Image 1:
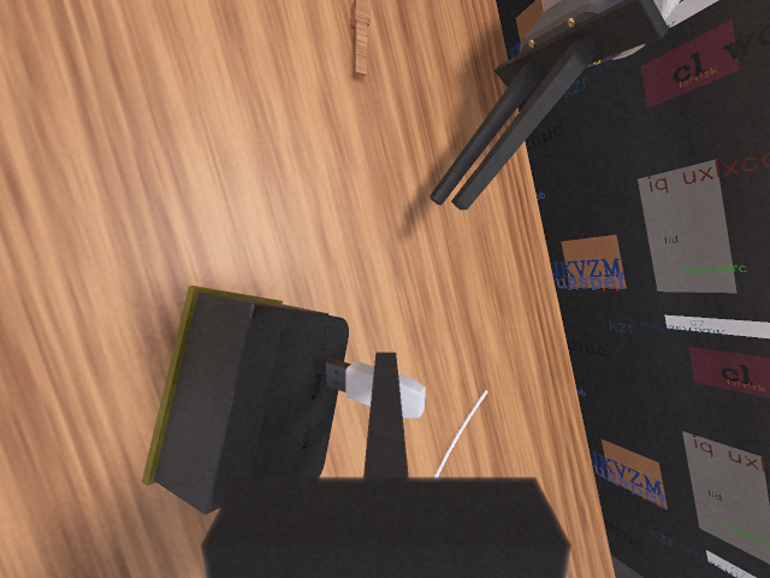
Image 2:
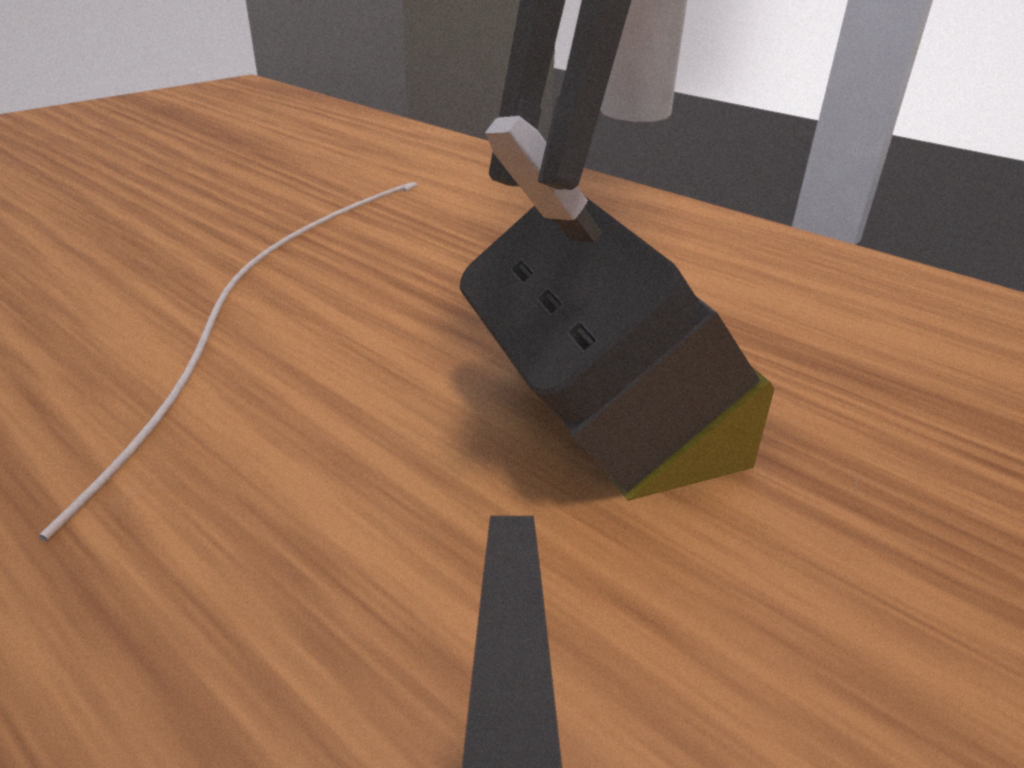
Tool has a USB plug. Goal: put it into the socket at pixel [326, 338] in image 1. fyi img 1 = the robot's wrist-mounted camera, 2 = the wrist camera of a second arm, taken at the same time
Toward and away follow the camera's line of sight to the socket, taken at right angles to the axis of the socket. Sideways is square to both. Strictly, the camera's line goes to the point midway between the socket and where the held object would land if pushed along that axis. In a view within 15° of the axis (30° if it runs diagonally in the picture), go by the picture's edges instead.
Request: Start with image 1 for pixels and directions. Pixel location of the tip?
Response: [329, 371]
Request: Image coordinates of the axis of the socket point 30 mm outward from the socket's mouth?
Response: [374, 350]
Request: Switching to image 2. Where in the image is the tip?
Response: [585, 236]
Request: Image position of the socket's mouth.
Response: [581, 336]
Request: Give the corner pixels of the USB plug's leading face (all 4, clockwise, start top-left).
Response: [576, 229], [602, 232], [595, 243], [569, 240]
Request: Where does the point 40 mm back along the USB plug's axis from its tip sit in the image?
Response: [513, 140]
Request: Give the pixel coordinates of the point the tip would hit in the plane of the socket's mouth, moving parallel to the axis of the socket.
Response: [615, 276]
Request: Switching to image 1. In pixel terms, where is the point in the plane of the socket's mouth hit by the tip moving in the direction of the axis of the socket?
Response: [295, 361]
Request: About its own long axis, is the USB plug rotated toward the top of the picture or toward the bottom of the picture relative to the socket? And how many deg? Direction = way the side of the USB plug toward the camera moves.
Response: Down, 22 degrees
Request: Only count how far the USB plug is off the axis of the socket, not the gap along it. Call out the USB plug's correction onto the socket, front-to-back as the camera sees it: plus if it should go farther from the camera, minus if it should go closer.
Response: +19 mm
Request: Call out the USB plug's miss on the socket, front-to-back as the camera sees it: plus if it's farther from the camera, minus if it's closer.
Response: -19 mm
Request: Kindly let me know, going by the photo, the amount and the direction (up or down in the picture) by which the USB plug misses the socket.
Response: Down, 15 mm
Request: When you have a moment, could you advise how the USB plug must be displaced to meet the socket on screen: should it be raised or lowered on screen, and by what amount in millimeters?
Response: Raised, 15 mm
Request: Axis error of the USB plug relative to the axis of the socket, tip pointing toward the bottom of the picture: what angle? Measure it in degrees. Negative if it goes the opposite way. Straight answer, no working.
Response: -1
